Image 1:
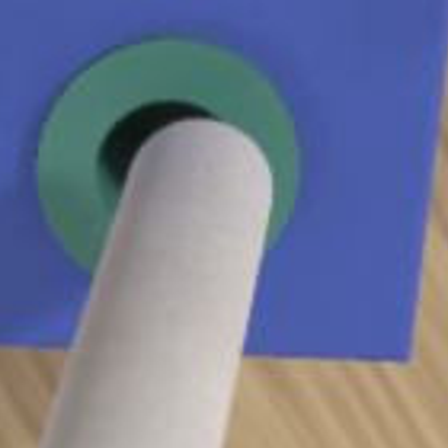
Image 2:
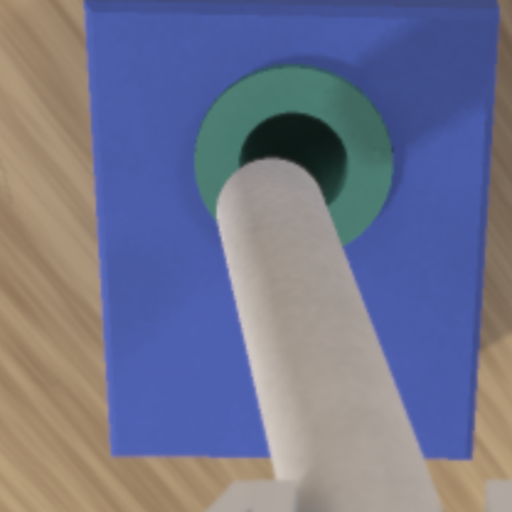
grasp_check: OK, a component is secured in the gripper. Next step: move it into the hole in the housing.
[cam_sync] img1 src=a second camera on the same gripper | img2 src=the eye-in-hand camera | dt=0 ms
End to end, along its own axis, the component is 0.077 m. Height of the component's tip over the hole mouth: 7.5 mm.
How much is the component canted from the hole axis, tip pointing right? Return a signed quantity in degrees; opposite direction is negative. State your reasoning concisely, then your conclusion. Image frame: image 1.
Tip at (200, 189)
30 mm back along its center line: (145, 395)
If it were straight, that would be at (212, 377)
The difference has a component of 68.2 px left
At about 17.84 px/mm, that's 68.2 / 17.84 = 3.8 mm
Its tail end leans asin(3.8 / 30) = 7° that way, so its tip points right
Answer: 7

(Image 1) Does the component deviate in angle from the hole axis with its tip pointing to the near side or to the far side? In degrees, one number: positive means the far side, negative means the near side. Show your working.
Tip at (200, 189)
30 mm back along its center line: (145, 395)
If it were straight, that would be at (212, 377)
The difference has a component of 15.6 px to the far side
At about 16.47 px/mm, that's 15.6 / 16.47 = 0.9 mm
Its tail end leans asin(0.9 / 30) = 2° that way, so its tip points to the near side
Answer: -2

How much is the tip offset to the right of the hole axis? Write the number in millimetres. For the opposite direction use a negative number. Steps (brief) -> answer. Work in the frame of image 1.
Tip at (200, 189), hole at (168, 172)
Gap along the axis ≈ 7.5 mm
Pushed straight in, it lands at (197, 151)
Its miss has a component of 30.8 px right
Scale that way ≈ 14.56 px/mm
Offset = 30.8 / 14.56 = 2.1 mm
Answer: 2.1

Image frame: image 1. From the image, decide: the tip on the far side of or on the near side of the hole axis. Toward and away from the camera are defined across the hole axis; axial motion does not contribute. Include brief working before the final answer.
Image 1: tip at (200, 189), hole at (168, 172)
Image 2: tip at (270, 211), hole at (293, 165)
Let g be the gap along the axis, d the offset away from image 1's camera, and s the offset to the right in image 1
s ≈ 2.1 mm
In image 1 it looks 1.2 mm out along the axis: 0.33 g + 0.94 d - 0.02 s = 1.2
In image 2 it looks 4.1 mm out along the axis: 0.35 g - 0.93 d + 0.13 s = 4.1
Solving: g = 7.5 mm, d = -1.3 mm
Answer: Near side
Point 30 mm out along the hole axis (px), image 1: (174, 347)
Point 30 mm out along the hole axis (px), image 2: (289, 301)
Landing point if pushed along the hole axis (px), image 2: (272, 181)

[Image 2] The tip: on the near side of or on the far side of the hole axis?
Far side

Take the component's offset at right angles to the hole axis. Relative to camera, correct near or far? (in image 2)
Near
